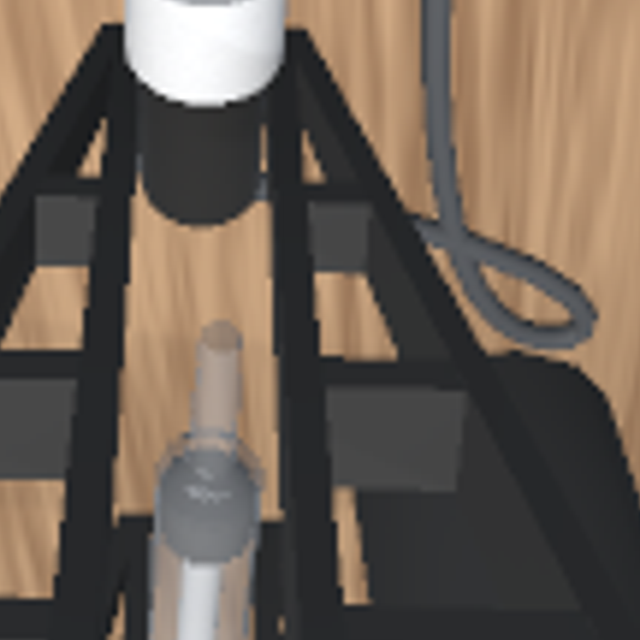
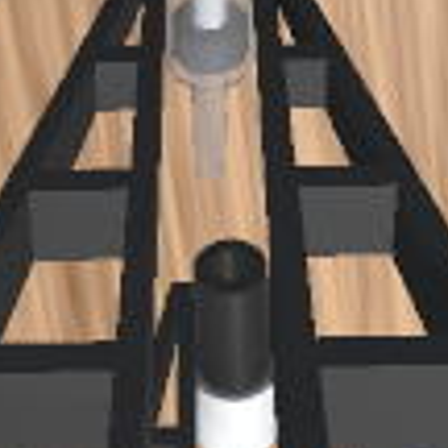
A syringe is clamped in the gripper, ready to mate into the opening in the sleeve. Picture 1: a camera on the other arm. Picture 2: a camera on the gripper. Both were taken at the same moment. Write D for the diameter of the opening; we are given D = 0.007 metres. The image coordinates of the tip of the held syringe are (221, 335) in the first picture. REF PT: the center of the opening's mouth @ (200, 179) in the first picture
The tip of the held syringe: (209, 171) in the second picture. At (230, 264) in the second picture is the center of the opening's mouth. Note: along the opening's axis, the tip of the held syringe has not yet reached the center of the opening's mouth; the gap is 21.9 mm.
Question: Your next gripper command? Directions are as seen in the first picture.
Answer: Tilt the syringe's tail end 8° away from the camera, pivoting on its tip. Move the syringe 3 mm left and 4 mm away from the camera. Then slide it straight in.
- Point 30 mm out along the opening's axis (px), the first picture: (195, 347)
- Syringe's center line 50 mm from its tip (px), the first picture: (197, 625)
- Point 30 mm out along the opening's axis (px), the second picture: (224, 113)
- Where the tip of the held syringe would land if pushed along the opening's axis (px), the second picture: (213, 282)
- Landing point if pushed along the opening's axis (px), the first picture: (227, 209)

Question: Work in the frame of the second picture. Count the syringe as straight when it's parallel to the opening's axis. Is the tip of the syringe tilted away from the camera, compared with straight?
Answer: Yes

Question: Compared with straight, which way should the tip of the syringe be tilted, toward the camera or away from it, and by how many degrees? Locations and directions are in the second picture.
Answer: Toward the camera, 8°

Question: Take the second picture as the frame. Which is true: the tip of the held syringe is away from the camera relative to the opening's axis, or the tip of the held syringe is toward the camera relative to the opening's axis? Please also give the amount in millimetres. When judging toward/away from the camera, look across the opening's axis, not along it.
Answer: Toward, 4 mm

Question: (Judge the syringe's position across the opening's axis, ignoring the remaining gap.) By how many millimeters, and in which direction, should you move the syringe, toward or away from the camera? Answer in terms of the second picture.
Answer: 4 mm away from the camera
